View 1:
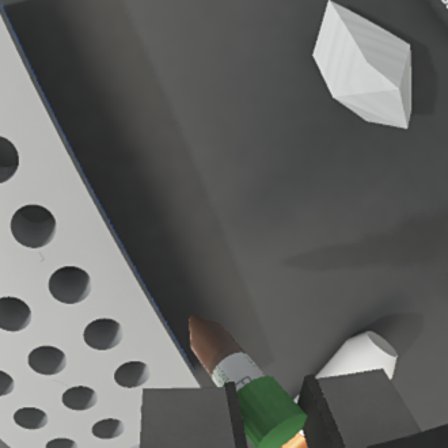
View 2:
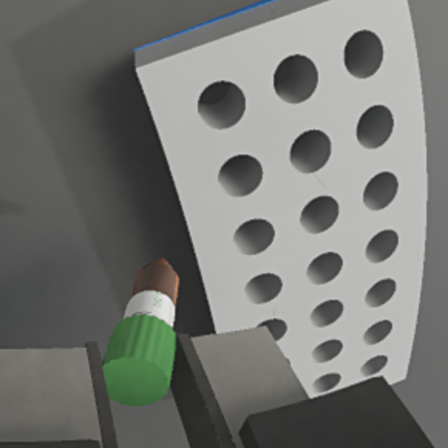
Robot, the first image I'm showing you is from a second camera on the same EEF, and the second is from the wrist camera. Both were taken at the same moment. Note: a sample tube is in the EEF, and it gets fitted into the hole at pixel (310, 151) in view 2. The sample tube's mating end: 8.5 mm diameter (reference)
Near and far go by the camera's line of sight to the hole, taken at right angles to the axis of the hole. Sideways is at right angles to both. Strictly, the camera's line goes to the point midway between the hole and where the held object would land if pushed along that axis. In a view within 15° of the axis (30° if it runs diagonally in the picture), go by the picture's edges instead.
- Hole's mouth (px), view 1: (79, 398)
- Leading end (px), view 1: (193, 318)
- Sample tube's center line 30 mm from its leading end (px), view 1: (264, 410)
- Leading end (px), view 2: (161, 261)
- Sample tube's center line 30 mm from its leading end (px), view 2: (139, 355)
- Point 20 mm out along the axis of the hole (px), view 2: (348, 199)
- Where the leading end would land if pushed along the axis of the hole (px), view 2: (160, 248)
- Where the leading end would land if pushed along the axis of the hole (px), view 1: (186, 307)

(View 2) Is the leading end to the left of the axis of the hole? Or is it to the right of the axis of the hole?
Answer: Left

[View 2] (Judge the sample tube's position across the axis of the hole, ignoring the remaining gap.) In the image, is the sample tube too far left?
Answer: Yes

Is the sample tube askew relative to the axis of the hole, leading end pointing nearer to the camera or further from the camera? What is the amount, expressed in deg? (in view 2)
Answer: Further, 9.0°

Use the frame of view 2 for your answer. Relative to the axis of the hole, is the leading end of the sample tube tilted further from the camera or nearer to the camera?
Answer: Further

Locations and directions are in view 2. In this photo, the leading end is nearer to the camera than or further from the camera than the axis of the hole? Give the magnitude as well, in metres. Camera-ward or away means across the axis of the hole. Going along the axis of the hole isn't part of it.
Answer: Further, 0.008 m

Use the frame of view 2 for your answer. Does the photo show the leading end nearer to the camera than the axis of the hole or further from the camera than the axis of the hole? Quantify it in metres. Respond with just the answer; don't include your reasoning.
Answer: Further, 0.008 m
